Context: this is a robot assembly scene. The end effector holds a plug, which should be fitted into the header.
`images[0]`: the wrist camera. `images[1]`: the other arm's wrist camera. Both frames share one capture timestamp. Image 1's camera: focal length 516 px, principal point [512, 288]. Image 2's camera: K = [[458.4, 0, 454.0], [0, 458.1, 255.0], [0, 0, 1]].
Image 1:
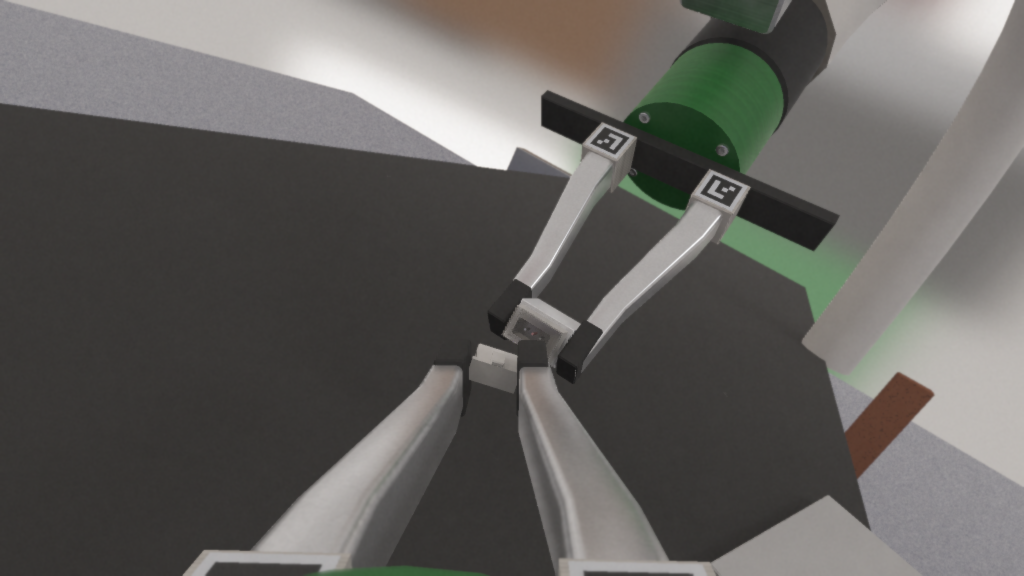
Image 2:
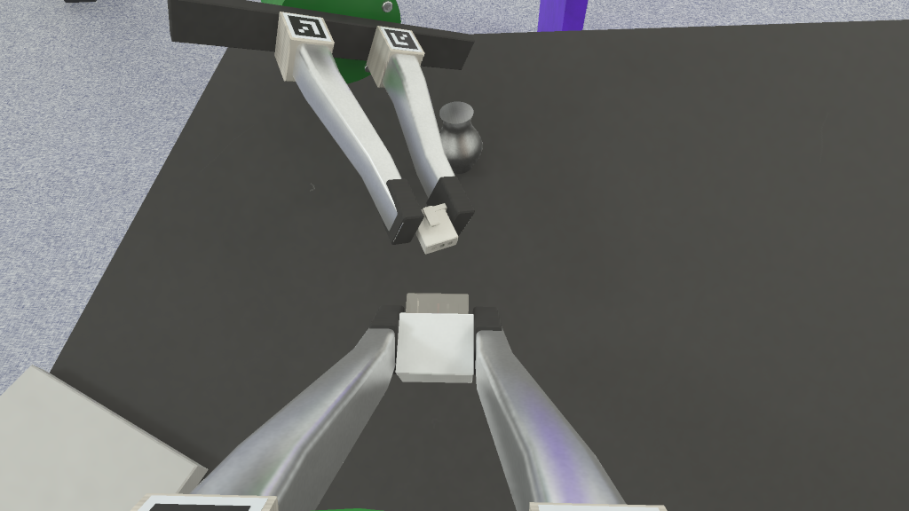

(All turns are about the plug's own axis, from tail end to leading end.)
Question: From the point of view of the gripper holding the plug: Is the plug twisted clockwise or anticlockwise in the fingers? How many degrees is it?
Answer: 18° clockwise
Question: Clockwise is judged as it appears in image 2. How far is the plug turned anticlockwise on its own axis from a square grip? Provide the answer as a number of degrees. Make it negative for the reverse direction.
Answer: 18
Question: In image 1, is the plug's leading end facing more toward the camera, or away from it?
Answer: Away
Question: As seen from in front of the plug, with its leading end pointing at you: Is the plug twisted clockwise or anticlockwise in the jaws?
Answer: Anticlockwise
